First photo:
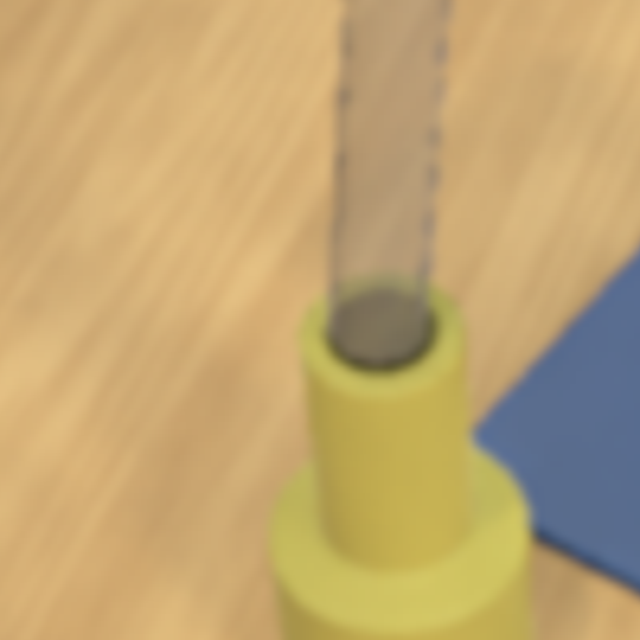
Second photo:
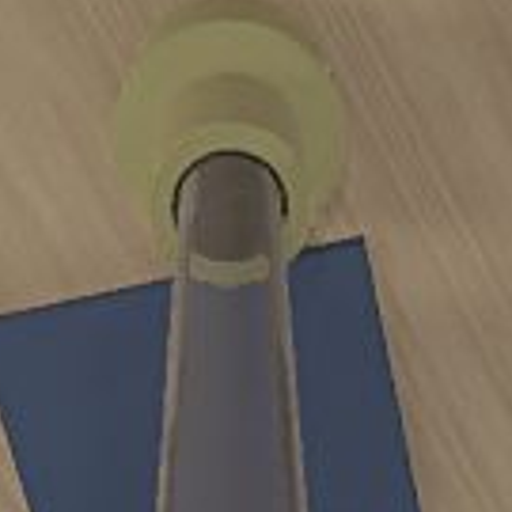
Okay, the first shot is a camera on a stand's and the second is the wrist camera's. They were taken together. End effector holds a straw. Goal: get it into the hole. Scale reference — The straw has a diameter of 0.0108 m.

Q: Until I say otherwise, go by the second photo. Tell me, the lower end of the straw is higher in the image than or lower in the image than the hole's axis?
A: higher

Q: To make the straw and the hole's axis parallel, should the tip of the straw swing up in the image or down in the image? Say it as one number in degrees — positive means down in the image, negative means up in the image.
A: +7.8

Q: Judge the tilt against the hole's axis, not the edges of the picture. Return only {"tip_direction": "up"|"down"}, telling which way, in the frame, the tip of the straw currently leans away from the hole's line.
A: {"tip_direction": "up"}
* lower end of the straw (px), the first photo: x=376, y=329
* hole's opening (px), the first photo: x=381, y=331
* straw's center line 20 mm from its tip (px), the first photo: x=384, y=188
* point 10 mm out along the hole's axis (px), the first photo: x=376, y=267
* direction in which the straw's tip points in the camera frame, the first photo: [-0.10, 0.70, 0.71]
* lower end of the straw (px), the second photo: x=229, y=202
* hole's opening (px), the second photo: x=229, y=206
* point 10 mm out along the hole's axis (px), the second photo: x=230, y=232
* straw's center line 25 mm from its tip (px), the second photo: x=230, y=305
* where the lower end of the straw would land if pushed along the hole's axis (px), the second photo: x=229, y=200
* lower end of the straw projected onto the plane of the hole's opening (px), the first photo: x=376, y=334
